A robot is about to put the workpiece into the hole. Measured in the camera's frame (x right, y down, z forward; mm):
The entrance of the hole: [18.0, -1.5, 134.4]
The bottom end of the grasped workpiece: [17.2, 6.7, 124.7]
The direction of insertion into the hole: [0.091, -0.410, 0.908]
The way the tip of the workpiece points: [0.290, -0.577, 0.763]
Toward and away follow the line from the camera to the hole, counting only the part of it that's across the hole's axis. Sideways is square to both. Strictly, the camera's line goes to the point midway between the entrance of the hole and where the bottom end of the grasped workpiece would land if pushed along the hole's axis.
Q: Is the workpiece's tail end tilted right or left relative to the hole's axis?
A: Left
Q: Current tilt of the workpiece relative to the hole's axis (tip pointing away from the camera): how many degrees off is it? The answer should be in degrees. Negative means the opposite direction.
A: -11
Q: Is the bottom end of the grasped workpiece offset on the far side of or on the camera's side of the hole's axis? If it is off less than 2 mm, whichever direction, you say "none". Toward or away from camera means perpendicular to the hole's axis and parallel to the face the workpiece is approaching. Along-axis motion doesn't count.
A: Far side
